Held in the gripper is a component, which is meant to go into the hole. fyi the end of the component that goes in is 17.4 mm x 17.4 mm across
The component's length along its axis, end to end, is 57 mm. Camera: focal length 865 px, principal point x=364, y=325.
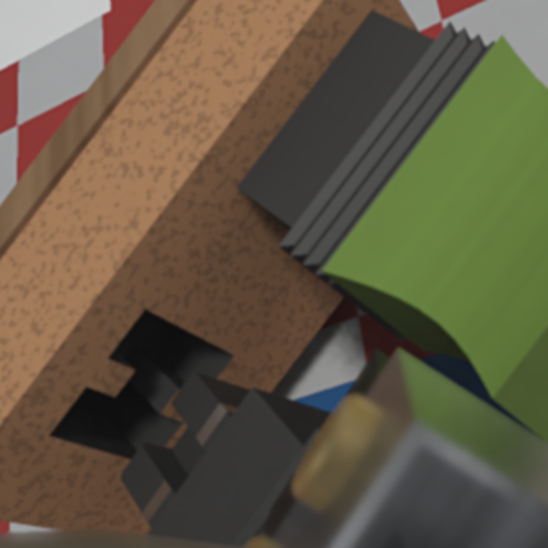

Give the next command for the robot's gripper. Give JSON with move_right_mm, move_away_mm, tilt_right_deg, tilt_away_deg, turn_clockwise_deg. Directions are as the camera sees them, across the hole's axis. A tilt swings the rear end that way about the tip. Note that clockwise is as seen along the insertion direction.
{"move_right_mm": -1.4, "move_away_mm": -6.2, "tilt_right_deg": 5, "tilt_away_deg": 4, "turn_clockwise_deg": 7}
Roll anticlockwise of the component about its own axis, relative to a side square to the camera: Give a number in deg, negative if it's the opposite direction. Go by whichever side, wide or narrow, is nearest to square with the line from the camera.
27
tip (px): x=202, y=433
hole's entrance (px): x=148, y=392
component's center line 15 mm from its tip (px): x=259, y=507
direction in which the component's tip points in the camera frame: [-0.58, -0.54, 0.61]
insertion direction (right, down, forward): [-0.67, -0.52, 0.54]
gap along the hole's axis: 6.7 mm
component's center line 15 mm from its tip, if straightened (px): x=270, y=503
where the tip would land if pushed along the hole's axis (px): x=175, y=405
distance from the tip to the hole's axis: 6.3 mm
